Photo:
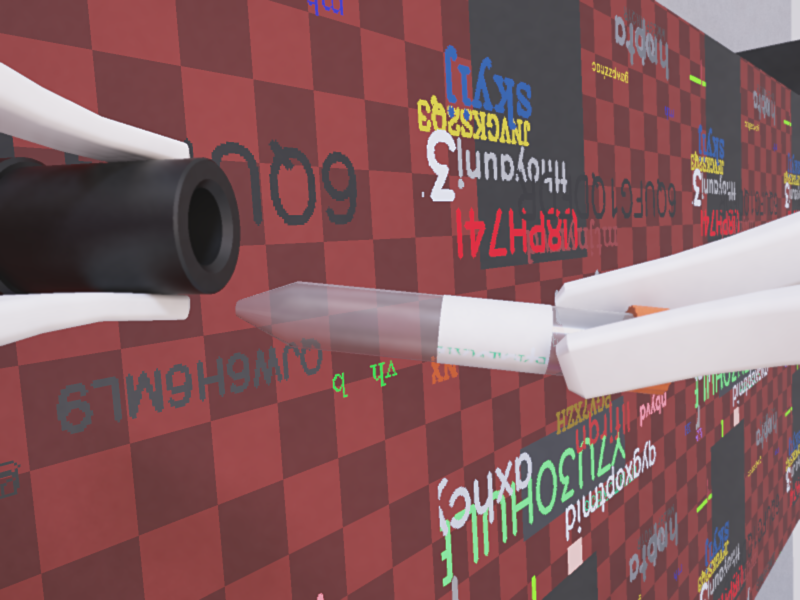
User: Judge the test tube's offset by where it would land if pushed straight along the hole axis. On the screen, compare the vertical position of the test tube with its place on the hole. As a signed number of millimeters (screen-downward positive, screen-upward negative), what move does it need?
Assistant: -13 mm

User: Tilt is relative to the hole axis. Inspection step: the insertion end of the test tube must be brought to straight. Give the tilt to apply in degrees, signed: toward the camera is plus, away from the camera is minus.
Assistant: -6.2°

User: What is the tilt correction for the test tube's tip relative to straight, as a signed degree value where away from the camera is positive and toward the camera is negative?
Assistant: +6.2°

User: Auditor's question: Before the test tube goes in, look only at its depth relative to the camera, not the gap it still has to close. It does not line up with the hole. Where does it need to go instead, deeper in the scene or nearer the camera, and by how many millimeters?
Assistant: Nearer the camera, 7 mm

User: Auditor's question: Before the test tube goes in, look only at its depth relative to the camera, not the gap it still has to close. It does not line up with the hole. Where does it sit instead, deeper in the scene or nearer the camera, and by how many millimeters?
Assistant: Deeper in the scene, 7 mm

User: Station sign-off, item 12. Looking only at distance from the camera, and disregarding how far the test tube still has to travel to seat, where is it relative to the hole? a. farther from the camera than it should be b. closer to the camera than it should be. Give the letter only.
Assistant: a

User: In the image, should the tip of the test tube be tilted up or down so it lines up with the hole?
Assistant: down
